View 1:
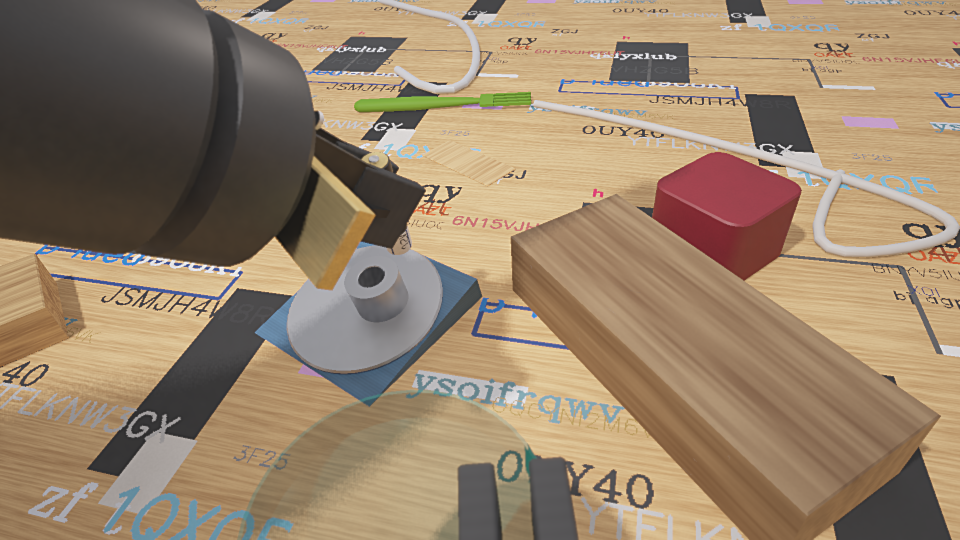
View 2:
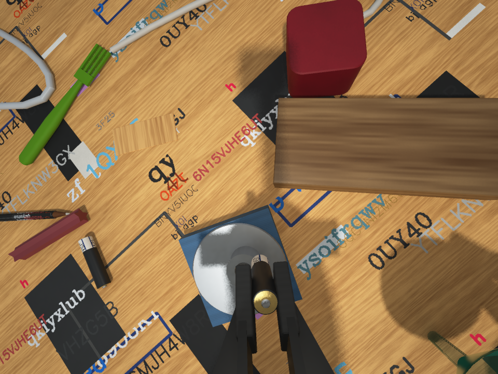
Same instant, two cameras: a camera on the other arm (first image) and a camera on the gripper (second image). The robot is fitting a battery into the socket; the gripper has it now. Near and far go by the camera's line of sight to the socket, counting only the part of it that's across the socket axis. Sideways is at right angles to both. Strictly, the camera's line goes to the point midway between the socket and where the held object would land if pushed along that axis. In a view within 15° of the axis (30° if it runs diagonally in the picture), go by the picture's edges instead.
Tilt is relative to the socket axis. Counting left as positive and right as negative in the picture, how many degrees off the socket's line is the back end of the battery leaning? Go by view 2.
-5°
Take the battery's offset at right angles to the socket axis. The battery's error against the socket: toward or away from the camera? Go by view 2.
Toward
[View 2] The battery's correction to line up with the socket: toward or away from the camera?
Away
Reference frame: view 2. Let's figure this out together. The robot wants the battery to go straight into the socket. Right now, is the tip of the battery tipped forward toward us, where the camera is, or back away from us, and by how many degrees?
Back away from us, 3 degrees.
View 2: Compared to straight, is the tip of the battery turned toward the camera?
No
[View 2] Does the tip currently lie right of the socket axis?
yes
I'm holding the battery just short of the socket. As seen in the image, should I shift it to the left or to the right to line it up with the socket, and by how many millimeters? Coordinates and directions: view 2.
To the left, 9.3 mm
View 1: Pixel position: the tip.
(399, 245)
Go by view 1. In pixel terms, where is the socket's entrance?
(371, 276)
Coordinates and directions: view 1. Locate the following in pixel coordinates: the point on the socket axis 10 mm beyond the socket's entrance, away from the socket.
(363, 261)
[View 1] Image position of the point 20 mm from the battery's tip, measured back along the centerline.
(388, 210)
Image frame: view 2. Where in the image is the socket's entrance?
(243, 271)
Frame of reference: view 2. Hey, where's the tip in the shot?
(260, 263)
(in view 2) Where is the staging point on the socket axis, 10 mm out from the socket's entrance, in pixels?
(242, 278)
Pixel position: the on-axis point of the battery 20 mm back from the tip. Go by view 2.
(262, 277)
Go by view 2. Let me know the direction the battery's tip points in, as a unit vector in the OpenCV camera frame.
[0.00, -0.03, 1.00]
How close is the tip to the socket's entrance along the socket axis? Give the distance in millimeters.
18.6 mm
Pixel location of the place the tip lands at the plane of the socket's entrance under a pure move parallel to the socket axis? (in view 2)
(261, 252)
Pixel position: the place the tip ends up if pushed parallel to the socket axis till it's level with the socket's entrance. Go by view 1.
(411, 275)
